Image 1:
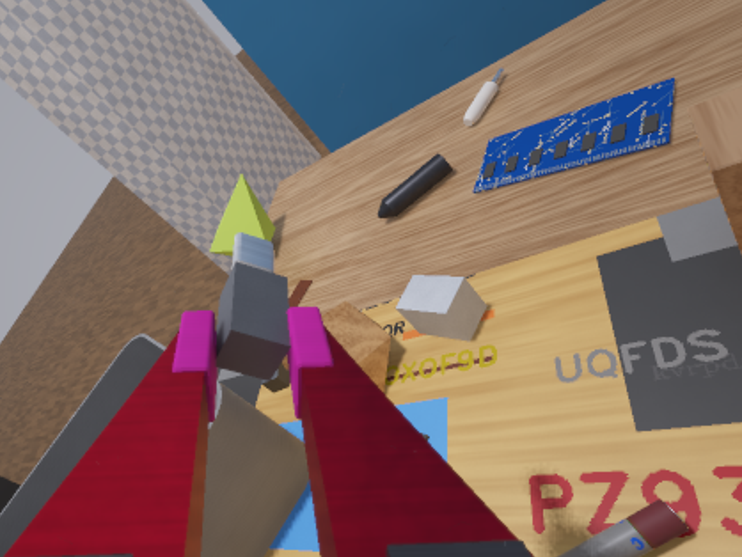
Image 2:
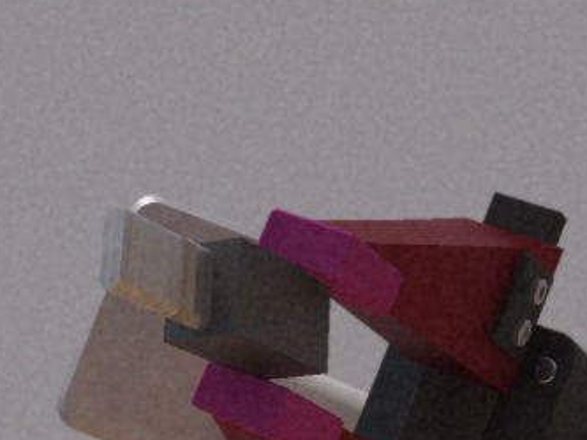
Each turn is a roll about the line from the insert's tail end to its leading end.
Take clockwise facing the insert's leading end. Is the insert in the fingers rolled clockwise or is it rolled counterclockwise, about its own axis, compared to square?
Counterclockwise
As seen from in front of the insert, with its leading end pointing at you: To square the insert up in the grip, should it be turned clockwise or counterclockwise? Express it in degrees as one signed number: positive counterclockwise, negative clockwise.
-22
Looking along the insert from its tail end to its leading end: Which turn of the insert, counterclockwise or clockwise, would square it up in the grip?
Counterclockwise
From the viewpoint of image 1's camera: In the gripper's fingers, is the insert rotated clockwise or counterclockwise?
Clockwise
